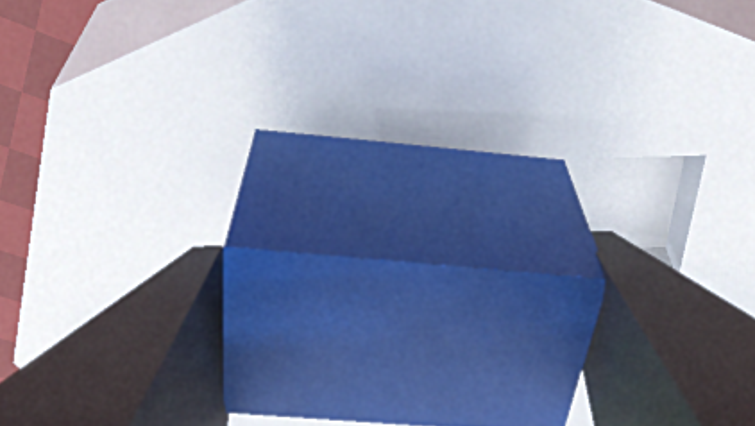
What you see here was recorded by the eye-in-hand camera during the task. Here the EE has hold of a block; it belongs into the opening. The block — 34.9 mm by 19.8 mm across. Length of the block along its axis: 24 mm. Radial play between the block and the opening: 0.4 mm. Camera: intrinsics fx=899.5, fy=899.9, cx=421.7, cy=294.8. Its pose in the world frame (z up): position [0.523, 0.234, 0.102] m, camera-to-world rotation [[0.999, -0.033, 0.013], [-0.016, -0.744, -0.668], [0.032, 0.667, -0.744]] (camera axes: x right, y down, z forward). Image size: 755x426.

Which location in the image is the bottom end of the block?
(402, 220)

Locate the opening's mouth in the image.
(556, 225)

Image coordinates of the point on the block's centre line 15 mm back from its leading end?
(405, 293)

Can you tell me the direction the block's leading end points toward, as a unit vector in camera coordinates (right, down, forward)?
[-0.04, -0.57, 0.82]

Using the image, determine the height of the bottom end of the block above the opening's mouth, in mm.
8

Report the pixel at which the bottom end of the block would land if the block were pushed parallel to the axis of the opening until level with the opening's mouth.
(401, 180)

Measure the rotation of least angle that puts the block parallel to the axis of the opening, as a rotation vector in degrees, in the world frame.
[7, 0, 0]

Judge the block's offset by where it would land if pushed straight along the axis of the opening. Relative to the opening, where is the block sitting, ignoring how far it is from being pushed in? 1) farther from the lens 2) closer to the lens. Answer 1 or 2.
2

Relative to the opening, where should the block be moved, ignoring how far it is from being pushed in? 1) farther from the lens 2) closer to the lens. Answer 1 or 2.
1

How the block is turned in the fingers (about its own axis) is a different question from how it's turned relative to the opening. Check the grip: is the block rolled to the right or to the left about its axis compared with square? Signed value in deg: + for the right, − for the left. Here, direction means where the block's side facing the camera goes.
+8.4

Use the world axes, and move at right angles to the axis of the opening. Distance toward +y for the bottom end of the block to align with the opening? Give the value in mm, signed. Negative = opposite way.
-8

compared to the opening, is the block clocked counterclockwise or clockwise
clockwise

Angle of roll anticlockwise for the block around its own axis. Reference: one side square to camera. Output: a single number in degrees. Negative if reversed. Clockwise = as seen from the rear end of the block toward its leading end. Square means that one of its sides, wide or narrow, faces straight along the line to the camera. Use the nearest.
-8.4

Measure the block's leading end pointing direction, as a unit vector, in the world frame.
[-0.01, -0.12, -0.99]

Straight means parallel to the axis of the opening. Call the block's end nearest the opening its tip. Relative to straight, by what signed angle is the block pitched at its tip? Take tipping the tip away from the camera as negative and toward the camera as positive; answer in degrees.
-6.7°

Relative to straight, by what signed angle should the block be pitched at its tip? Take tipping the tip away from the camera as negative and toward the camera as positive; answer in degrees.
+6.7°

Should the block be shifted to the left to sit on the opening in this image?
No
